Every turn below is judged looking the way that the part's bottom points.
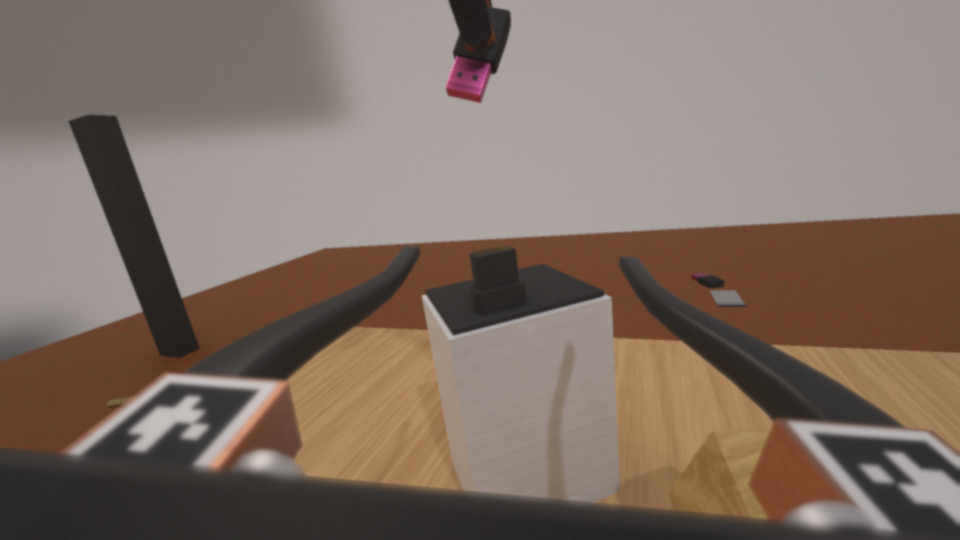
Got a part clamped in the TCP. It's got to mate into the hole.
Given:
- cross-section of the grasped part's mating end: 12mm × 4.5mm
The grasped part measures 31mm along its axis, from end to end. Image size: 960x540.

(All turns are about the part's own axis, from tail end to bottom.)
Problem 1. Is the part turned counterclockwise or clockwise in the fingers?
Clockwise
